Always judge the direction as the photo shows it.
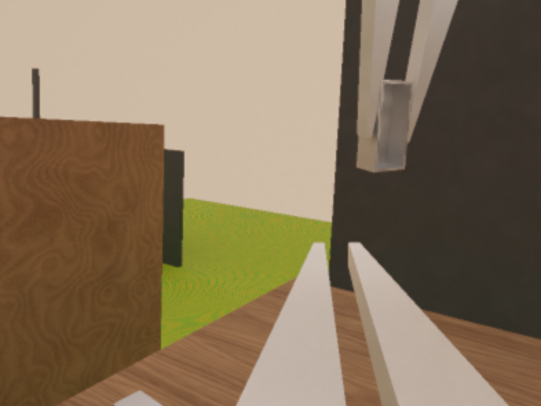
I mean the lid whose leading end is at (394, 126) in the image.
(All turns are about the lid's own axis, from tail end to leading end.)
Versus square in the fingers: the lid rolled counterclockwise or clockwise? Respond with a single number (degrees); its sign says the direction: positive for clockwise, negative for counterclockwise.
-8

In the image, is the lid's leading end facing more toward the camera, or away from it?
toward
